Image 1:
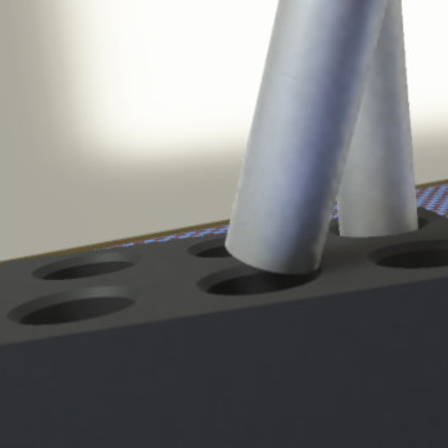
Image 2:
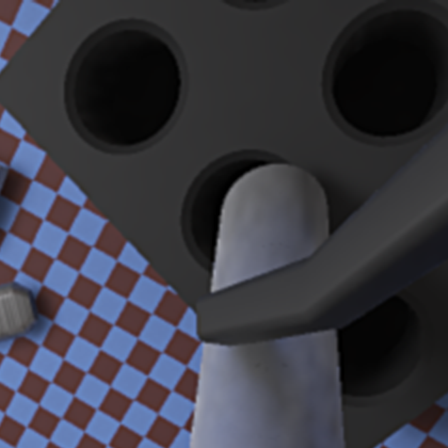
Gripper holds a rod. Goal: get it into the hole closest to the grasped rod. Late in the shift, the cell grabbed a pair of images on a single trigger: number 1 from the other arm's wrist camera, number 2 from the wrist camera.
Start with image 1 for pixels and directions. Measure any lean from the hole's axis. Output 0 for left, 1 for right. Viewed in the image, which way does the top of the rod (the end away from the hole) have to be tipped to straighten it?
0
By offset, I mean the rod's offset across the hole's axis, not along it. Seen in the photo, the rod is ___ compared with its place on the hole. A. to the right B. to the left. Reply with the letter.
A
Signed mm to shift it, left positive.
3.3 mm
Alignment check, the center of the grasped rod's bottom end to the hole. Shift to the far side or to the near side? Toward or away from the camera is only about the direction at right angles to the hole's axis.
Near side
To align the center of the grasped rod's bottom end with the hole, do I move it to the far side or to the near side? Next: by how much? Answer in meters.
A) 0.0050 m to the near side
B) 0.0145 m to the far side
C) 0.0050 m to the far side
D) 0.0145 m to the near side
A
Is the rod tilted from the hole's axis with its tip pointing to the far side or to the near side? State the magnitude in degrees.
Far side, 10°
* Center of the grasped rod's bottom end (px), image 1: (272, 253)
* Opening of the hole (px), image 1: (259, 277)
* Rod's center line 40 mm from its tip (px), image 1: (316, 67)
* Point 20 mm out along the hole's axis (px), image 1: (248, 181)
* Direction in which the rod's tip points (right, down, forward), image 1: [-0.24, 0.92, 0.32]
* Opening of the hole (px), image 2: (244, 216)
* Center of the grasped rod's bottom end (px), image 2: (273, 214)
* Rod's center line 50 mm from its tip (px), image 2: (269, 332)
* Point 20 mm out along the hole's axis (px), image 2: (236, 219)
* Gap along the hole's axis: 0.0037 m
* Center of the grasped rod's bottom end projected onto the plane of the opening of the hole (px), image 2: (274, 213)
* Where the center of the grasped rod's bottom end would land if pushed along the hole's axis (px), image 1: (274, 270)
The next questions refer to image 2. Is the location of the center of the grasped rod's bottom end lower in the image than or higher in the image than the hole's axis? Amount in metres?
Higher, 0.0006 m
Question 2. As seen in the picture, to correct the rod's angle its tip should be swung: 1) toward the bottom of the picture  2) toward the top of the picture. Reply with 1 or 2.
1
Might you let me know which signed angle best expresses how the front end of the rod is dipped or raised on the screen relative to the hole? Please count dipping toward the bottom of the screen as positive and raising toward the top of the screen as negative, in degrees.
-20°
